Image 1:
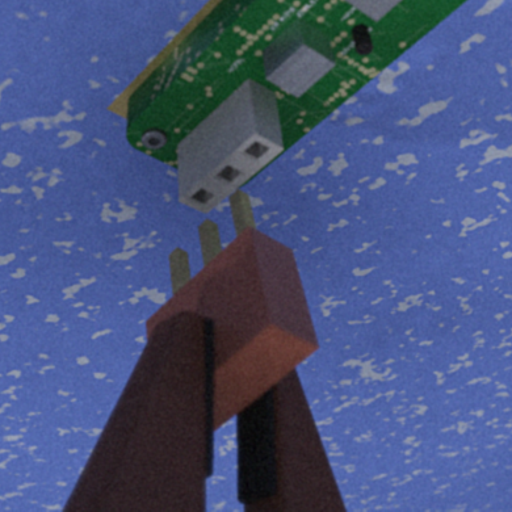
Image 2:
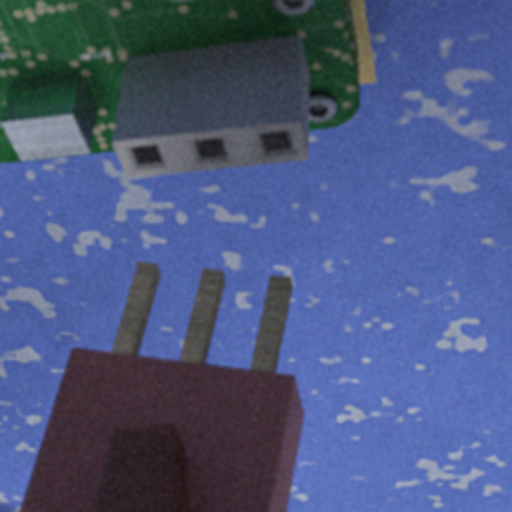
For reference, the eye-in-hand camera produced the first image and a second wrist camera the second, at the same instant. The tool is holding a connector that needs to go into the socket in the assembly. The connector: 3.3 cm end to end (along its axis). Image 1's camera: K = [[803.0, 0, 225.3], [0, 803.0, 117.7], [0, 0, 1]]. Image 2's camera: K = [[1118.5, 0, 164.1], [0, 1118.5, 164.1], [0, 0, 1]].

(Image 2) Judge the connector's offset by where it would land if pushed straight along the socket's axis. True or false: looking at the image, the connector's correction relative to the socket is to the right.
False

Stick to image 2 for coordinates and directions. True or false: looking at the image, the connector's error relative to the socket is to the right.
True

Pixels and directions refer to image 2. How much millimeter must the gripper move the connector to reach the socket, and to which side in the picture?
2 mm to the left

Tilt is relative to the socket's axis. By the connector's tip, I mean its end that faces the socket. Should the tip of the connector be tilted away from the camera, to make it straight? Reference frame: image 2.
Yes

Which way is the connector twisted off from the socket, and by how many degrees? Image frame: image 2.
Clockwise, 3°

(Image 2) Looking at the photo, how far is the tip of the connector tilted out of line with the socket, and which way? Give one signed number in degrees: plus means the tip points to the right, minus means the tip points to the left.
9°

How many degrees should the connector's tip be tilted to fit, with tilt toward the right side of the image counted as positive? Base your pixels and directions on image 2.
-9°

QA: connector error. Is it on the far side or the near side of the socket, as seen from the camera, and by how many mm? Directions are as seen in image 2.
Far side, 6 mm

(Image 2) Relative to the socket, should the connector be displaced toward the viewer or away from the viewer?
Toward the viewer

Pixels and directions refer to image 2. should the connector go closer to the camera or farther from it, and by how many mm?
closer to the camera, 6 mm
